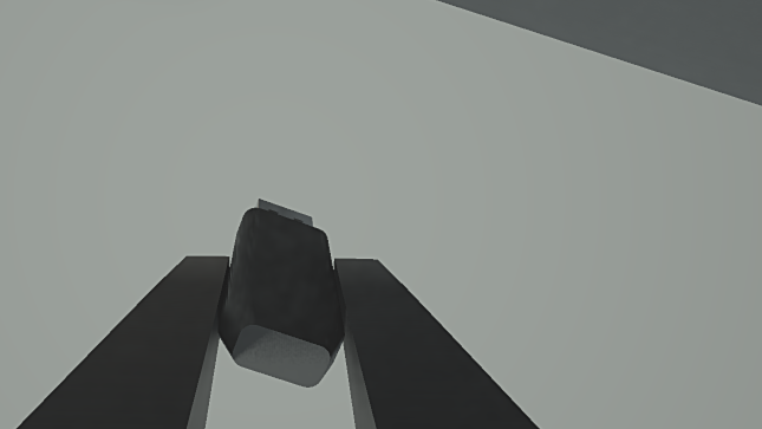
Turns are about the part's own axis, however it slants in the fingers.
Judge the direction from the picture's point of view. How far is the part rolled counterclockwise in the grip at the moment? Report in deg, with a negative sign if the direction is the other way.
-19.2
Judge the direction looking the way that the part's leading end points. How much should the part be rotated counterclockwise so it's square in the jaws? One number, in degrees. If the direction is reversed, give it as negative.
19.2
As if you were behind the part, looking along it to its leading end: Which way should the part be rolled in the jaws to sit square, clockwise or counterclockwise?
counterclockwise
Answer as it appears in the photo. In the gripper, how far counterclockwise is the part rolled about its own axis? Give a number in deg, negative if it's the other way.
-19.2
